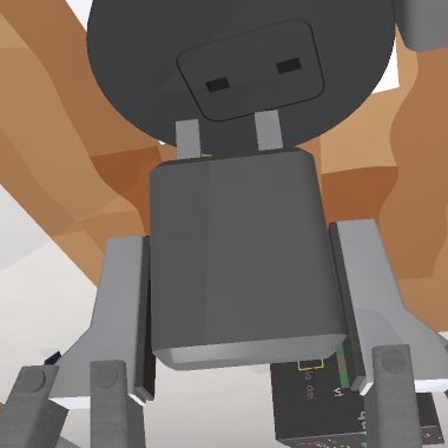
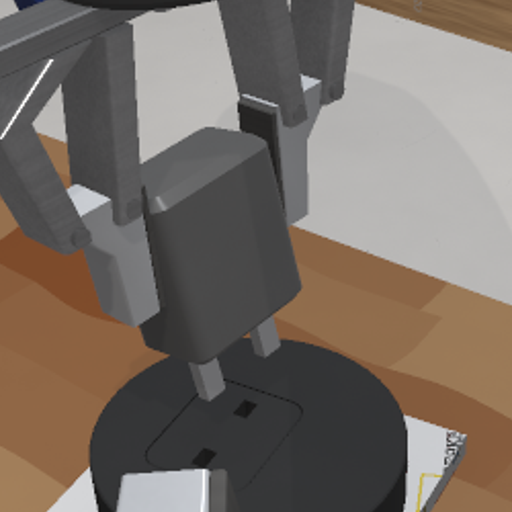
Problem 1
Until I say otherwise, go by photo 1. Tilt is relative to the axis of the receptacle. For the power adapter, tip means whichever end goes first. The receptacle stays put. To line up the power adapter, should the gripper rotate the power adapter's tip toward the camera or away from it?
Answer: Rotate the tip 12° away from the camera.

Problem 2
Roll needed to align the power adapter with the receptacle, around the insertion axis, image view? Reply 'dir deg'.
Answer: ccw 13

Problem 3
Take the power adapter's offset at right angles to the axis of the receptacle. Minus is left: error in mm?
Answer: -8 mm

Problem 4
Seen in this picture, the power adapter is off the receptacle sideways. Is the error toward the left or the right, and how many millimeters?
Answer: Toward the left, 8 mm

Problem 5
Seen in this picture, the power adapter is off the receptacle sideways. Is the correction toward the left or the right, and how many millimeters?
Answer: Toward the right, 8 mm

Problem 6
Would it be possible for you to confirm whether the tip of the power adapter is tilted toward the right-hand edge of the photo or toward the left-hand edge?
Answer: It is tilted toward the left-hand edge.

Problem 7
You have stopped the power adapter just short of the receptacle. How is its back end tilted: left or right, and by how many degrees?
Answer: Right, 3°

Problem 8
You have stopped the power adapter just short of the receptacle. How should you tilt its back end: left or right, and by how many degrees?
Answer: Left, 3°
